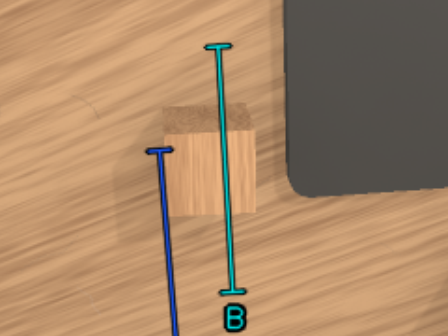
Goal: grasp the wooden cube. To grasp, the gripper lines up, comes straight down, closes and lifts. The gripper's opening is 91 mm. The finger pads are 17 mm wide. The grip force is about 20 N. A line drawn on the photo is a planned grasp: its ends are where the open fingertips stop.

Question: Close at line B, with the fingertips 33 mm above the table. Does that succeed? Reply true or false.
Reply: false
